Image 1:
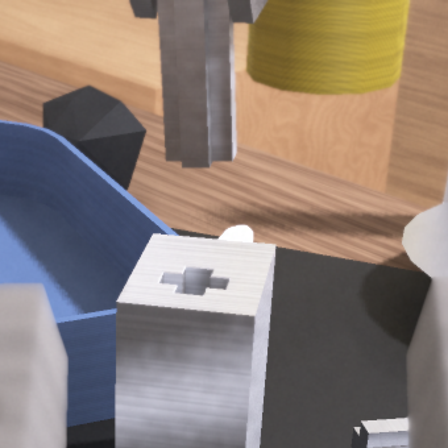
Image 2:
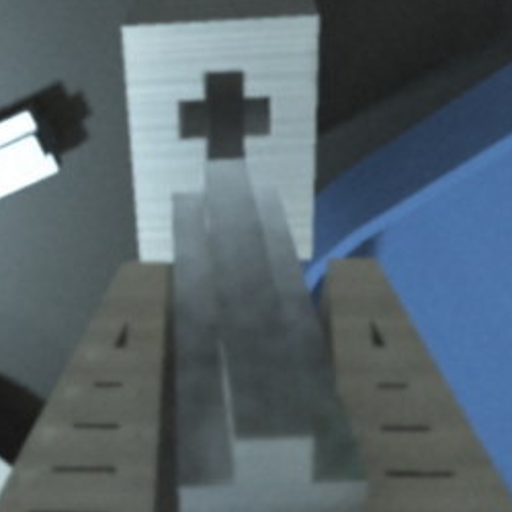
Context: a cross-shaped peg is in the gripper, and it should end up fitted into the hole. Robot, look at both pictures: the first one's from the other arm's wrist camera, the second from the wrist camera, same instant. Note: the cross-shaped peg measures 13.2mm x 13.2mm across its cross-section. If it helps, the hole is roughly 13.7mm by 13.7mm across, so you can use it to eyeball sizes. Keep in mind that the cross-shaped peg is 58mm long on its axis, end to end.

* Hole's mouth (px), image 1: (194, 280)
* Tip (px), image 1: (201, 157)
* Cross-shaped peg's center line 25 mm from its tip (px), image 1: (196, 27)
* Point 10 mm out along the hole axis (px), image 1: (196, 234)
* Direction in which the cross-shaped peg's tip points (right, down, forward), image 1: [0.09, 0.87, 0.49]
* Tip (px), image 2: (224, 210)
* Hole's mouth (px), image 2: (224, 118)
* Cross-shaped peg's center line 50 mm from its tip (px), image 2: (261, 444)
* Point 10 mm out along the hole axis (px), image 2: (223, 140)
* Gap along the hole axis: 25 mm
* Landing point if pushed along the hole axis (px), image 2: (227, 145)
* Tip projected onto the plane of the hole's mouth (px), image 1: (196, 272)
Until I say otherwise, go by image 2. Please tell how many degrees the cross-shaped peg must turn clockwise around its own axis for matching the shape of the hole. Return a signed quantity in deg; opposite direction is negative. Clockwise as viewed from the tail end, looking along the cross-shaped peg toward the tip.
-0.4
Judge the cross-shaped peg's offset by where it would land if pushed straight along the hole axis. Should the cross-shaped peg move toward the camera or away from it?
toward
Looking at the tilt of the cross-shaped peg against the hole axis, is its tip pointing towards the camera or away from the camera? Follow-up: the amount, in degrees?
Away, 1.2°
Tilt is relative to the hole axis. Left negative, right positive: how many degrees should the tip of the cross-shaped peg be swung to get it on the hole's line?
4.5°
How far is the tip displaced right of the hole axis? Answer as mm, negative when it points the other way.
1
